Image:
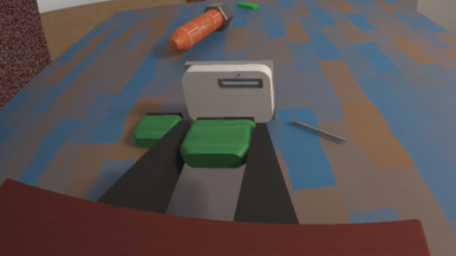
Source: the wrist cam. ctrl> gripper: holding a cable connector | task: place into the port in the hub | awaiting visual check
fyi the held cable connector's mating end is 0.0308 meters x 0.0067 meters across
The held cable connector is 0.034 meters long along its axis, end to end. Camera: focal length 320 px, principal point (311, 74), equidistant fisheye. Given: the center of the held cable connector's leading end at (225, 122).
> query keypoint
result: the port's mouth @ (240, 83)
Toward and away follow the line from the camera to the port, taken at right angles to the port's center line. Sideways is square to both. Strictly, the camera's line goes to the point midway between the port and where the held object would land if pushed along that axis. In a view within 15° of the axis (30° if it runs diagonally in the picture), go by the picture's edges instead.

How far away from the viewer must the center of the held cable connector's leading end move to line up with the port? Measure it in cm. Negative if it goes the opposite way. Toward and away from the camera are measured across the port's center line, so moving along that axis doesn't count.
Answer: +0.59
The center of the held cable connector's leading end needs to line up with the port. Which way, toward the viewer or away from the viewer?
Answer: Away
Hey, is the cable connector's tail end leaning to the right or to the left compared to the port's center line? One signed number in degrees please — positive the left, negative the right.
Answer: 0
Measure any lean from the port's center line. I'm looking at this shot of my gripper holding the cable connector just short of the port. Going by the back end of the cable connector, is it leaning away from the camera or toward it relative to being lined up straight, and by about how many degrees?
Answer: Toward the camera, 6°
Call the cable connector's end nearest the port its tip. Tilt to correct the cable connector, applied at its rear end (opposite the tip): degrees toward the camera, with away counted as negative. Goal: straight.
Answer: -6°
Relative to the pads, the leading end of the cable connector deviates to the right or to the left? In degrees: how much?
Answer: Left, 4°
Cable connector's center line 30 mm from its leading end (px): (214, 155)
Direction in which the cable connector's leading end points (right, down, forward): [-0.06, -0.36, 0.93]
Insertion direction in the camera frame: [-0.02, -0.44, 0.90]
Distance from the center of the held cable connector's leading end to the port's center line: 0.59 cm
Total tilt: 6°
